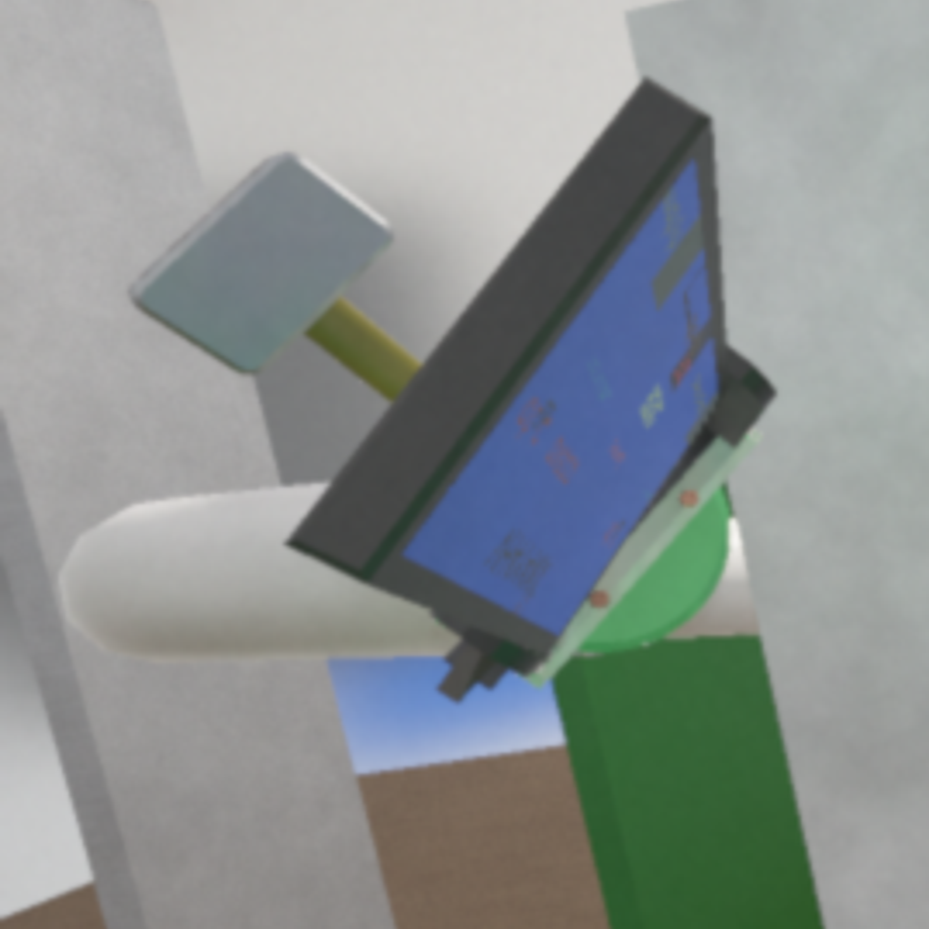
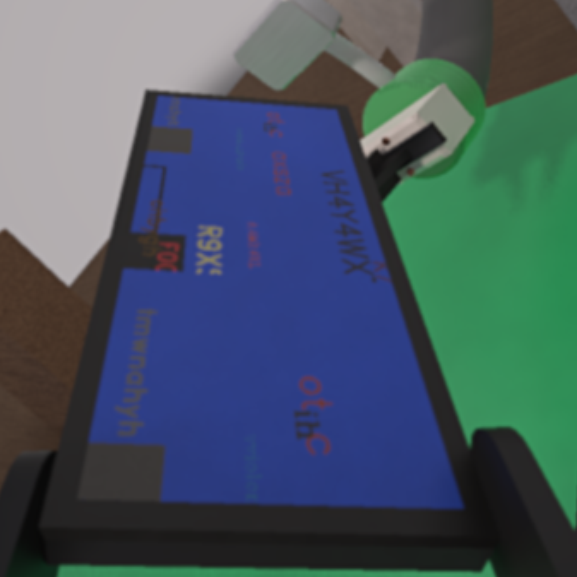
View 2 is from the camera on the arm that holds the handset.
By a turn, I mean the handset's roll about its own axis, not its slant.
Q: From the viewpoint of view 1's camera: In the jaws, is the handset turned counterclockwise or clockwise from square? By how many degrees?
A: 7.9 degrees counterclockwise

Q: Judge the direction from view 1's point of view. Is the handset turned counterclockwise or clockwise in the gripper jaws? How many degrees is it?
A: 7.9 degrees counterclockwise

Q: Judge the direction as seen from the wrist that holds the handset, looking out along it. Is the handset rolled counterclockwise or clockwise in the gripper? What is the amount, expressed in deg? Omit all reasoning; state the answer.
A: 7.9 degrees clockwise

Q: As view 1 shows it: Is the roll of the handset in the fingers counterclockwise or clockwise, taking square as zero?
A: Counterclockwise
